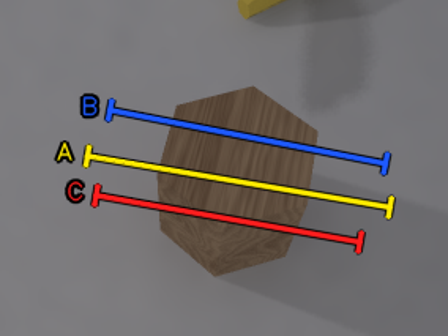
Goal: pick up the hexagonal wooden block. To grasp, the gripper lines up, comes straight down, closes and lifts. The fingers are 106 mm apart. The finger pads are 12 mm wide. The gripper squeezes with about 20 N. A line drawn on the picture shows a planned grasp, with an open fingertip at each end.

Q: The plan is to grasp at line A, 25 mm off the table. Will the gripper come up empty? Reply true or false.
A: false
